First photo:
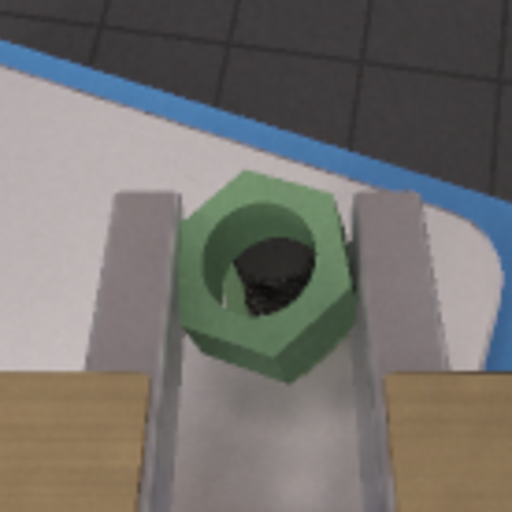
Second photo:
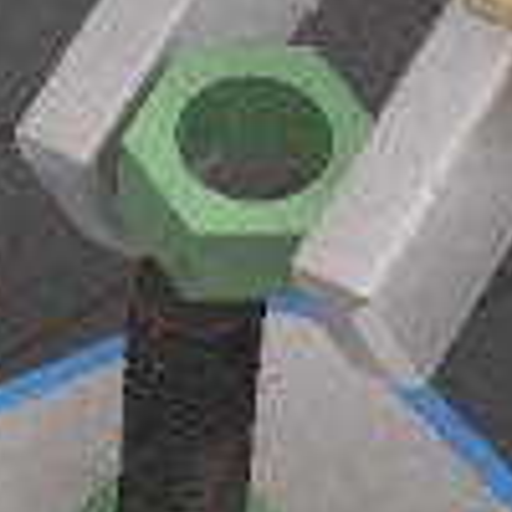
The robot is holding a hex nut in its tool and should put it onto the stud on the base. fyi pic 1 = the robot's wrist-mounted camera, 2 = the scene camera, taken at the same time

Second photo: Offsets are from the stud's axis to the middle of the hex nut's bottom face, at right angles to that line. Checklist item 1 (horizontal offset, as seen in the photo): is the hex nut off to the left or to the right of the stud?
Right

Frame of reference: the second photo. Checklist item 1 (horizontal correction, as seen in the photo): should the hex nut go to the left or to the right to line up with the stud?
Left

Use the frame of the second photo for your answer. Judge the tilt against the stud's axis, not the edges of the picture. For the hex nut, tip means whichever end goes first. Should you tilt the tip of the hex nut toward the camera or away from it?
toward

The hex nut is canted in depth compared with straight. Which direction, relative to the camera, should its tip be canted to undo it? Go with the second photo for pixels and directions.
Toward the camera

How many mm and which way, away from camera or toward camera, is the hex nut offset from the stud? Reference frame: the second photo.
5.4 mm away from the camera.

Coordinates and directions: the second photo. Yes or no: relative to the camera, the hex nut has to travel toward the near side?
Yes
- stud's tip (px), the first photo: (272, 234)
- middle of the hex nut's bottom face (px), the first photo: (275, 290)
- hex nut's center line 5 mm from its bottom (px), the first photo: (265, 271)
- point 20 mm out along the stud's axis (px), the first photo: (256, 177)
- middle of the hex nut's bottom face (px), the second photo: (245, 209)
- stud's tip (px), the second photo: (198, 282)
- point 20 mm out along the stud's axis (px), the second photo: (213, 68)
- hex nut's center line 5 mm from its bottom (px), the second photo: (250, 167)
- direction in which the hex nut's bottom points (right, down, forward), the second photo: [-0.01, 0.59, 0.81]
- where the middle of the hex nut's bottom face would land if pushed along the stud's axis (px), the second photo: (243, 233)
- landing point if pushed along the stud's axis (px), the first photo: (277, 295)

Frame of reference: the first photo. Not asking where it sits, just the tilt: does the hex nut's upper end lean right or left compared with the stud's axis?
left
